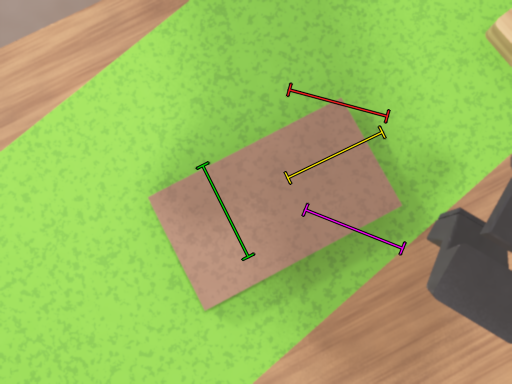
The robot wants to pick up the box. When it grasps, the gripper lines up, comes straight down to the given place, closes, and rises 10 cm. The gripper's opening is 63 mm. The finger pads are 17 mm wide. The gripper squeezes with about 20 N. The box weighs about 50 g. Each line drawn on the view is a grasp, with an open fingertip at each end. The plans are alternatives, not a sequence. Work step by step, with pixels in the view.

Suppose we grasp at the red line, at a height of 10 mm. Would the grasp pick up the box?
Open fingertips: (289, 89) and (387, 116)
Way in: clear.
The fingers overlap it by 10 mm from their tips.
They meet a corner or a slope.
That's too steep for friction to hold.
Answer: No

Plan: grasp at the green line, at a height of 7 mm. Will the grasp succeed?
Open fingertips: (202, 165) and (248, 256)
Way in: a finger hits the box at (261, 252).
Answer: No.
